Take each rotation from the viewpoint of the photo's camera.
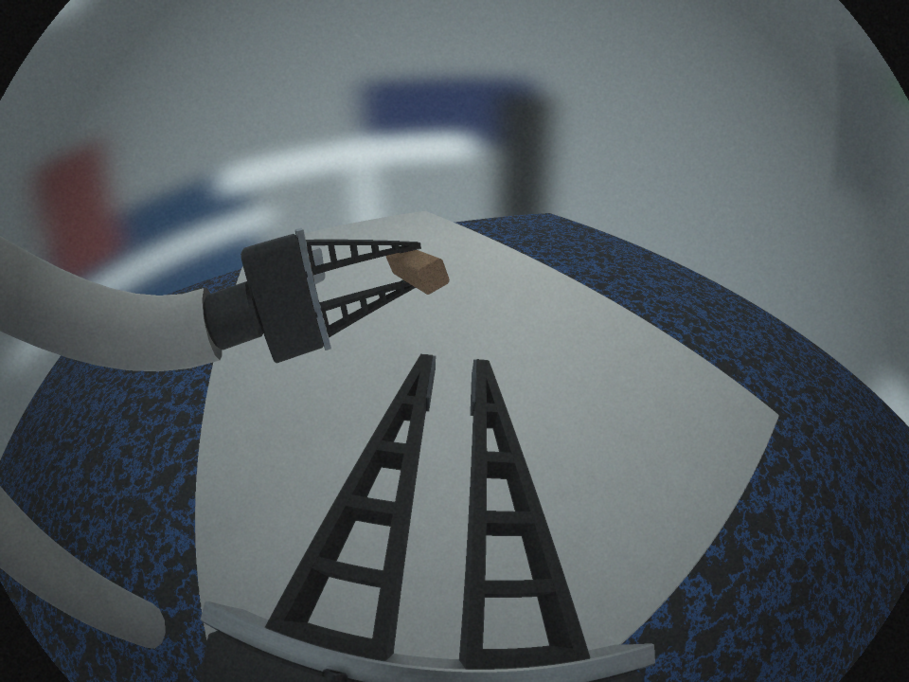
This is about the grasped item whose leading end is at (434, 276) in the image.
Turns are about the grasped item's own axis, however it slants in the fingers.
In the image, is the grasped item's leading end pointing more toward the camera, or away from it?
Toward
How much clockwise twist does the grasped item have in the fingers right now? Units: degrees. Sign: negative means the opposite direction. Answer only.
-15.3
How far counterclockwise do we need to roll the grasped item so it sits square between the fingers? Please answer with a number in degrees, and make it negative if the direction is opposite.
-15.3
